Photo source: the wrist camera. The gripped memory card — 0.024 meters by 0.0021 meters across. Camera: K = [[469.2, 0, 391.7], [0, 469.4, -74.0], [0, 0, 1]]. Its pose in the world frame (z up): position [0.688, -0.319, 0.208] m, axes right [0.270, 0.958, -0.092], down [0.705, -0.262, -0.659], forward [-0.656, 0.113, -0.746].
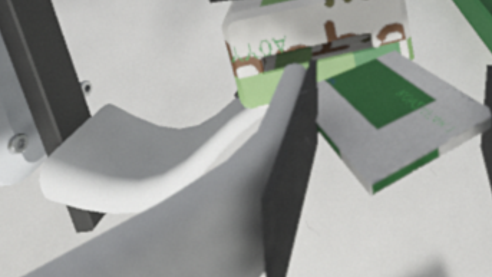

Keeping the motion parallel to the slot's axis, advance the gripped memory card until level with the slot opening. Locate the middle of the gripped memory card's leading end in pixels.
(343, 48)
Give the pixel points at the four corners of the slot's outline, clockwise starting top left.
(260, 57), (371, 32), (374, 47), (264, 73)
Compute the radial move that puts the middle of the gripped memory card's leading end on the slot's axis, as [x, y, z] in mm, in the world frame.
[-0.4, -5.8, 0.6]
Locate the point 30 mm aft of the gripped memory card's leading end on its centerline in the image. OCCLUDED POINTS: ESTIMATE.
(431, 145)
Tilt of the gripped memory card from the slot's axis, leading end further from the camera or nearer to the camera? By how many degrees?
Further, 3 degrees
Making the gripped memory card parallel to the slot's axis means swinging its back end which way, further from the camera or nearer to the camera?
Further
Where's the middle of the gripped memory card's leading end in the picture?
(347, 74)
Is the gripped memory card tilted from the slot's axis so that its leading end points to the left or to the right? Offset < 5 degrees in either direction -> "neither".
Left
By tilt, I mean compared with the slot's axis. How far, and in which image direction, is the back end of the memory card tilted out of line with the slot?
22° to the right
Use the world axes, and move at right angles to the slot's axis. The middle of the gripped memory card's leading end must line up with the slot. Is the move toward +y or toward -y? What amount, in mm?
-y, 5.8 mm
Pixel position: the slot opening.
(318, 52)
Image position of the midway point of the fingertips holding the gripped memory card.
(400, 103)
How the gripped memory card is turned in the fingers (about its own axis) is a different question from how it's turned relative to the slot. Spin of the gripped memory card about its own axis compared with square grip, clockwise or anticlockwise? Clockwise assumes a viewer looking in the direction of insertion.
Anticlockwise
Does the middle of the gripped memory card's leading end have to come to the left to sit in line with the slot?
Yes
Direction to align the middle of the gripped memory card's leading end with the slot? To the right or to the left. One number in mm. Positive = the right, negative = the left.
-5.8
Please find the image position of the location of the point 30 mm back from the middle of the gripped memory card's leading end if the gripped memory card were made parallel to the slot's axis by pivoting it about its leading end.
(362, 176)
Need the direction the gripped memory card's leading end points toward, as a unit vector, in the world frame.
[-0.77, -0.38, -0.52]
